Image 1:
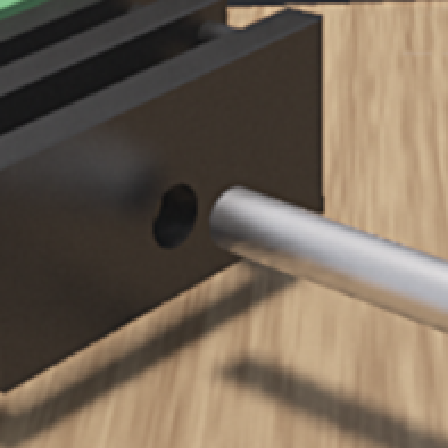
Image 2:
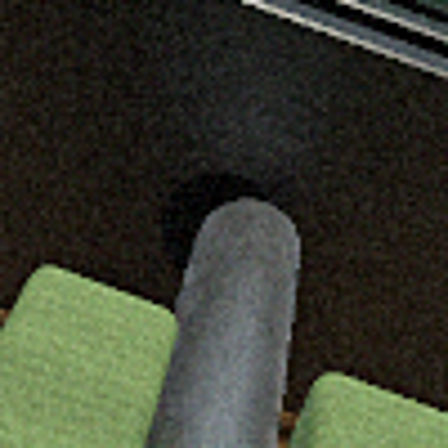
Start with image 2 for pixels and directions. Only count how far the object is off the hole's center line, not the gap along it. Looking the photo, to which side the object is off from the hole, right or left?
Right
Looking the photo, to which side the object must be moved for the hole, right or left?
Left
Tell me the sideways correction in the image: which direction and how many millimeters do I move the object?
Left, 2.8 mm
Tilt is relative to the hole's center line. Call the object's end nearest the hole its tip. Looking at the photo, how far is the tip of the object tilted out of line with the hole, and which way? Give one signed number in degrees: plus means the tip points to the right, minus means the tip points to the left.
2°
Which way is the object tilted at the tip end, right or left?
Right
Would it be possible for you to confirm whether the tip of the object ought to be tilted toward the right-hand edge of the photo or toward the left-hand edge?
It ought to be tilted toward the left-hand edge.
